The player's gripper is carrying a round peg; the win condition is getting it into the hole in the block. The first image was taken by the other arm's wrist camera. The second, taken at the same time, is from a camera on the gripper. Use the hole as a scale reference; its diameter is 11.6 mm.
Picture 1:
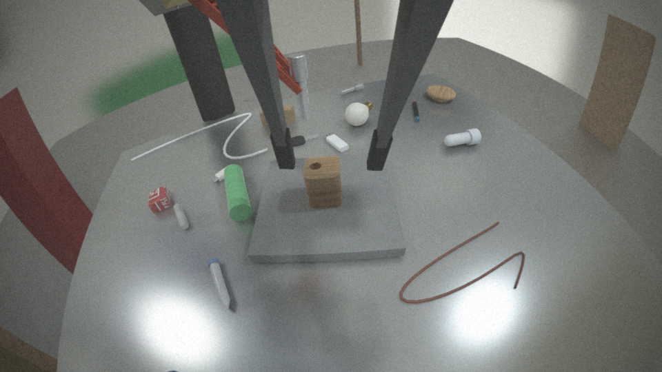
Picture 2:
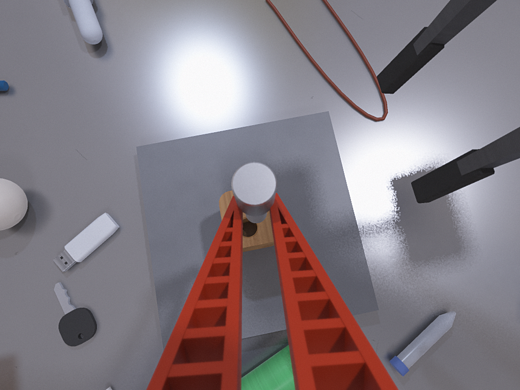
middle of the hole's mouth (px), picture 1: (315,165)
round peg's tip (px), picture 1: (305,116)
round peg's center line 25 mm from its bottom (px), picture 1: (301,90)
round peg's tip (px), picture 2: (256,212)
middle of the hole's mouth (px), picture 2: (247,227)
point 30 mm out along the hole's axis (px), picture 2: (246,220)
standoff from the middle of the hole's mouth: 59 mm
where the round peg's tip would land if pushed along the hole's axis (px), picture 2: (257,227)
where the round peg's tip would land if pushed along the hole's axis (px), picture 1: (313,169)
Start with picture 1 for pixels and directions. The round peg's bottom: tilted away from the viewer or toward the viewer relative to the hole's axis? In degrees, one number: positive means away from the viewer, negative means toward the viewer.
0.0
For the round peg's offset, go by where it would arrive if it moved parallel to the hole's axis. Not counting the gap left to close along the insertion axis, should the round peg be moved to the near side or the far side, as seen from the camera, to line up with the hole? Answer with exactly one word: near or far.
far
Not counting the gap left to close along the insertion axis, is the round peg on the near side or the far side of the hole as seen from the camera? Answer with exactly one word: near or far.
near
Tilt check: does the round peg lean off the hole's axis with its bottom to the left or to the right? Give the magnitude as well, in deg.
0.0 deg
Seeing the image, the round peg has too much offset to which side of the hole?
The left
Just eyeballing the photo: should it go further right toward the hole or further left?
It should go further right.
